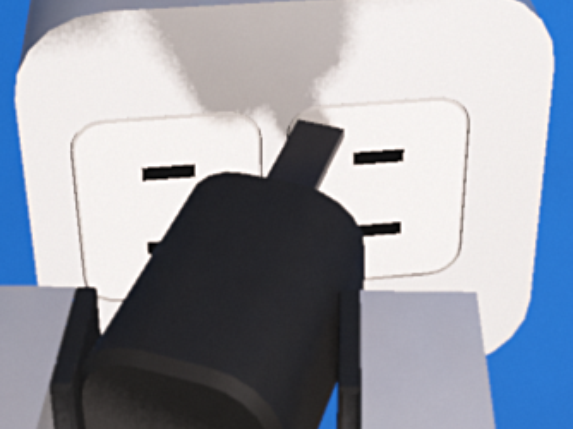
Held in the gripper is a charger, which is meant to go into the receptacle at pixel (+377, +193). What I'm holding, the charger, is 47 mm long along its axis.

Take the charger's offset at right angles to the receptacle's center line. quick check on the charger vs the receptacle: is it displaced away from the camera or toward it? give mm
toward the camera, 11 mm
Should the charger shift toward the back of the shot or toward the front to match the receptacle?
Toward the back
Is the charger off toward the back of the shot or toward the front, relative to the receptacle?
Toward the front
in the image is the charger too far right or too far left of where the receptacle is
too far left
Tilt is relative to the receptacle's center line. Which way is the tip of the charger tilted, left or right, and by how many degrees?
Right, 25 degrees
